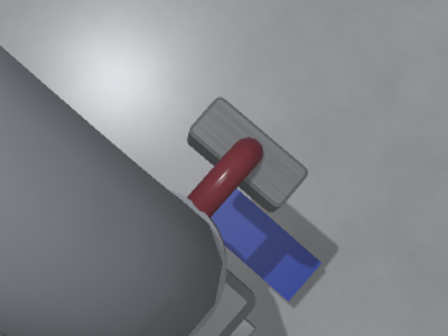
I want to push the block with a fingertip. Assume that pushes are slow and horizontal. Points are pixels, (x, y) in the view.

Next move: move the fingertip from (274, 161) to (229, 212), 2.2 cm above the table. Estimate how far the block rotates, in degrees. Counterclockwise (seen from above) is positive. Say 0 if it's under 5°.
25
